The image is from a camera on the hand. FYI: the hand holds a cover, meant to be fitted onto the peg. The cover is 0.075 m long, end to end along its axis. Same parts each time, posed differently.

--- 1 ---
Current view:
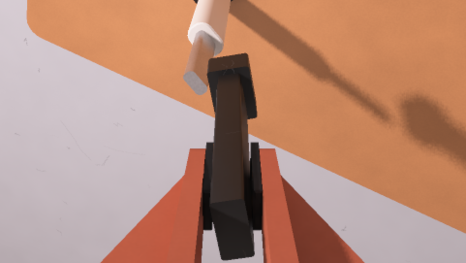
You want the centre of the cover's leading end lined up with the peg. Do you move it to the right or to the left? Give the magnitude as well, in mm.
Left, 12 mm

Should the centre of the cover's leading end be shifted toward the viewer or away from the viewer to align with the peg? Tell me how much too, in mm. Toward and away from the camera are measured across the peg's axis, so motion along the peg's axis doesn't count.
Away, 4 mm

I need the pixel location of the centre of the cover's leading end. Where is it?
[232, 80]

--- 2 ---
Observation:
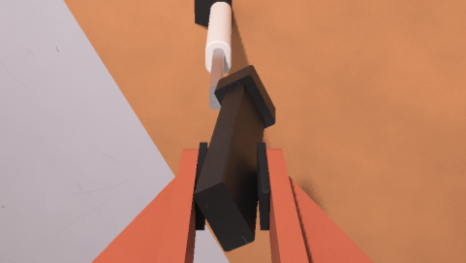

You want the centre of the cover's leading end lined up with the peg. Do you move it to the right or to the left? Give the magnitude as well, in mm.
Left, 11 mm

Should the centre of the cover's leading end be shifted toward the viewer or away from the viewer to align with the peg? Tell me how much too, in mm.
Away, 7 mm

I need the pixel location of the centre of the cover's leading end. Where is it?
[247, 95]

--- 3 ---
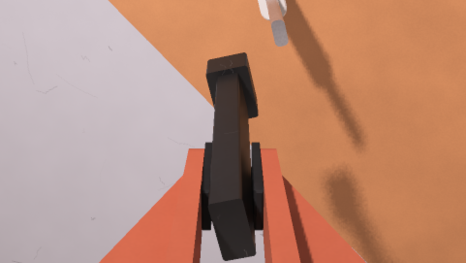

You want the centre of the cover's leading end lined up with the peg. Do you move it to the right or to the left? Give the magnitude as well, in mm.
Right, 17 mm

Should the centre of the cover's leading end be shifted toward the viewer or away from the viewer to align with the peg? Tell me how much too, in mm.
Toward, 11 mm

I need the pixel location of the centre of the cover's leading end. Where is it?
[232, 80]

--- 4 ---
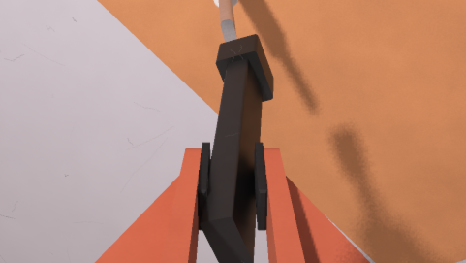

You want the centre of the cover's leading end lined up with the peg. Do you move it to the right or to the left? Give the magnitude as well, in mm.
Left, 5 mm

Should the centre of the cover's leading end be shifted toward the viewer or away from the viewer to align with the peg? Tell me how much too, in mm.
0 mm

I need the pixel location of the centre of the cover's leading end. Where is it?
[246, 61]

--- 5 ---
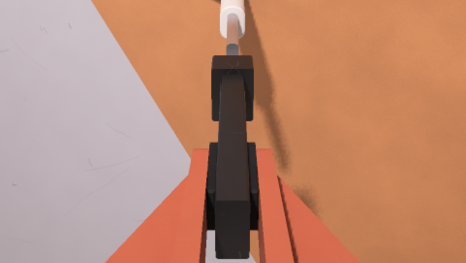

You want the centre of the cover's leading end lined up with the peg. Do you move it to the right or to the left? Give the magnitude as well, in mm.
0 mm

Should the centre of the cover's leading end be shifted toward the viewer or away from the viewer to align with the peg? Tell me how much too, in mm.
0 mm

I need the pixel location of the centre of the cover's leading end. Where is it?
[232, 80]

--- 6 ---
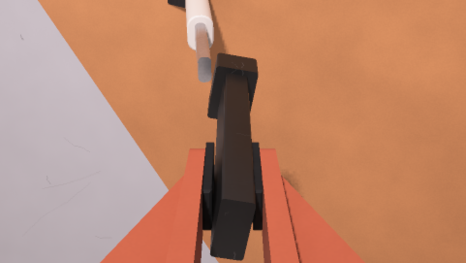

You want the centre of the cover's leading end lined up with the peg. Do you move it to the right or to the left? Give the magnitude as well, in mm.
Left, 9 mm

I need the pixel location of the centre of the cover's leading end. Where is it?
[232, 80]

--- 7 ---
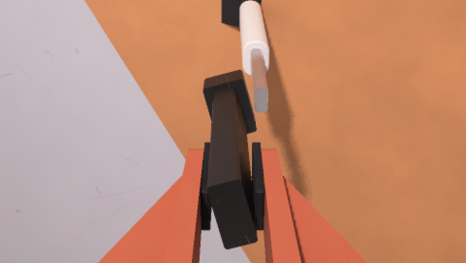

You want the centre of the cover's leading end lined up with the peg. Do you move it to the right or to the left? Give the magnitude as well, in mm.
Right, 11 mm

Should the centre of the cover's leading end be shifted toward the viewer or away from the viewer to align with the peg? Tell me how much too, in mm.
Away, 4 mm

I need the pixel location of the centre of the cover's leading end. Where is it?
[229, 98]
